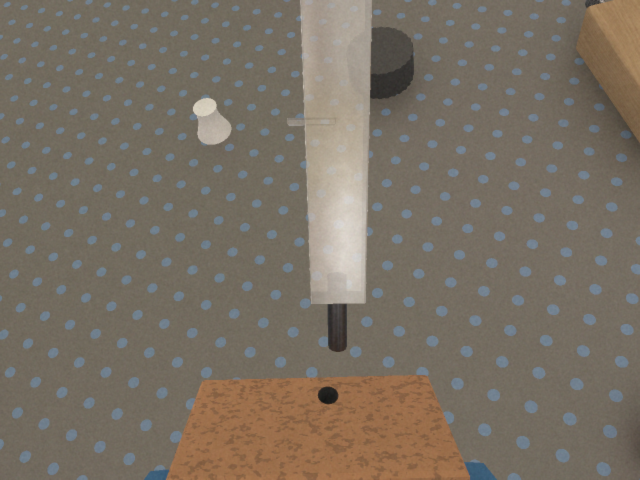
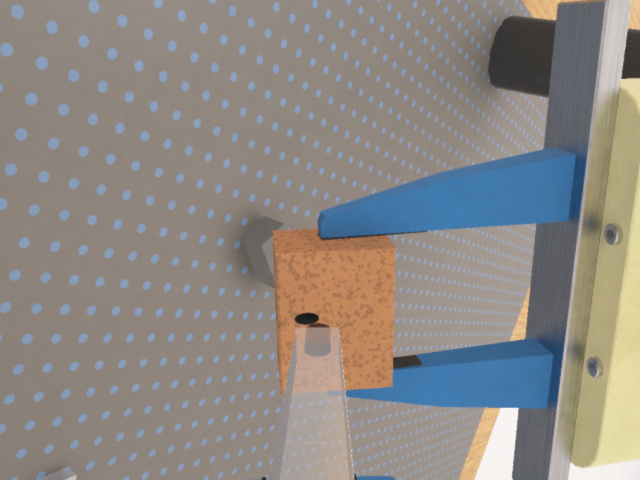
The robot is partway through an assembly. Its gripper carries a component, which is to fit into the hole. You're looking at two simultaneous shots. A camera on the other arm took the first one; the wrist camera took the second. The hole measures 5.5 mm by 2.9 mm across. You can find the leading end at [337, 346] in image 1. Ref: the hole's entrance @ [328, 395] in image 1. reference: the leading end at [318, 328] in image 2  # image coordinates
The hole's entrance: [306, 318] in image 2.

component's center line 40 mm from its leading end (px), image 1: [334, 44]
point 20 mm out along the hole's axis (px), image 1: [325, 258]
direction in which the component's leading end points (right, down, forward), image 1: [0.01, 0.99, 0.12]
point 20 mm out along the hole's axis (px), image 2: [315, 363]
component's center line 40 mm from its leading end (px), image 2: [314, 445]
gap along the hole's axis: 8 mm
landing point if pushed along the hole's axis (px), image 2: [314, 312]
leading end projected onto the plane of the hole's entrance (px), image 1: [338, 400]

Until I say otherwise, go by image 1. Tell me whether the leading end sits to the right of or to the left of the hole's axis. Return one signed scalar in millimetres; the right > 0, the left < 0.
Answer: 1

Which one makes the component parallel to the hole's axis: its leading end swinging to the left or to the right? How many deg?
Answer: right, 0.4 deg

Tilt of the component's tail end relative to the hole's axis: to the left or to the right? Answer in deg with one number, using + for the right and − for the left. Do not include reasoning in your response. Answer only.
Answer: 0.4

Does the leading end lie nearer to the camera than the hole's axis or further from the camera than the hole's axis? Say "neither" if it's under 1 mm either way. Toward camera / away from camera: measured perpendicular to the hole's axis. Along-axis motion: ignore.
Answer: nearer

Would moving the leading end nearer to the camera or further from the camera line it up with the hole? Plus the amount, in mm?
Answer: further, 2 mm

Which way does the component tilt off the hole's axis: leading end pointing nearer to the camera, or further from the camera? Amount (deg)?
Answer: nearer, 6.7 deg

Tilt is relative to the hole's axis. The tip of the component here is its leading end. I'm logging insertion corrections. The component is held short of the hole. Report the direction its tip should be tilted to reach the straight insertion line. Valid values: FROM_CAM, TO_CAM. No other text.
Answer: FROM_CAM
